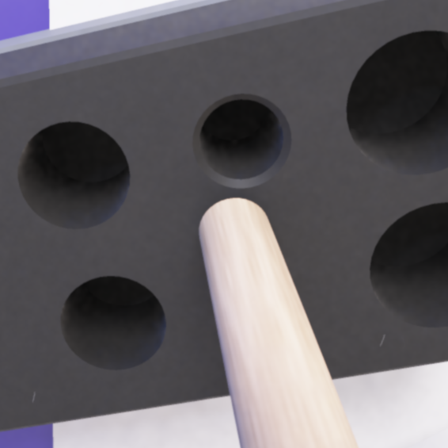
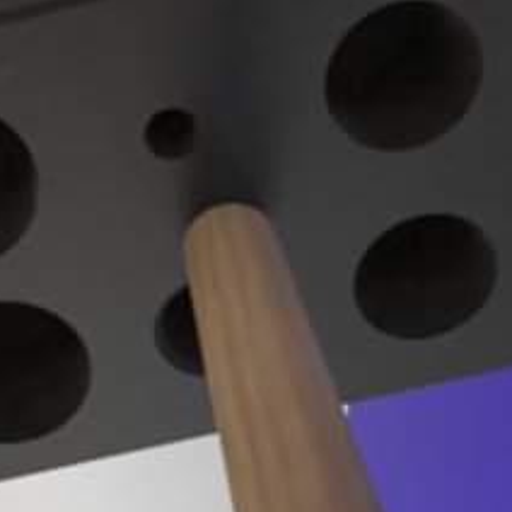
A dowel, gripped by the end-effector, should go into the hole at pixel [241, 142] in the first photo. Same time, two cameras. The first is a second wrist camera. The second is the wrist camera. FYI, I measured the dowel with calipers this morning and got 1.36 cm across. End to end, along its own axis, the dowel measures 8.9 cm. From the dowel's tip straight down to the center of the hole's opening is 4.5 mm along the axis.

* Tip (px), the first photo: (234,230)
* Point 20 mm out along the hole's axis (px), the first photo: (250,174)
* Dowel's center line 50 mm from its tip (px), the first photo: (280,387)
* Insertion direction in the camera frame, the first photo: [0.08, -0.34, 0.94]
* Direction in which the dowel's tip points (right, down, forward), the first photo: [0.02, -0.39, 0.92]
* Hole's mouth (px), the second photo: (213,327)
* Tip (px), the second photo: (230,247)
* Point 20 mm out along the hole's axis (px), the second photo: (237,405)
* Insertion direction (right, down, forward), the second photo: [-0.05, -0.43, 0.90]
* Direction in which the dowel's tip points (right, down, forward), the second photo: [0.02, -0.39, 0.92]
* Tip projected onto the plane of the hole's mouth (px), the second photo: (225,232)
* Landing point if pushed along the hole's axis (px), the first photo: (232,222)
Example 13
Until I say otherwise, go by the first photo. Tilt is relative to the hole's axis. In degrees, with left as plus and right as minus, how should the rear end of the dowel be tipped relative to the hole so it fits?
+2.8°
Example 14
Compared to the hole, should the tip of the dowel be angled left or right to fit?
Right.
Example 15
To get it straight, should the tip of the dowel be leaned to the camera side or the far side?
Lean it 3.5° to the far side.
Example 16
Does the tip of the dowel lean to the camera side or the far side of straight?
It leans to the camera side, by 3.5°.
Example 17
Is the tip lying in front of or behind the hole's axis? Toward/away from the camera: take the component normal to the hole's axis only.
Behind
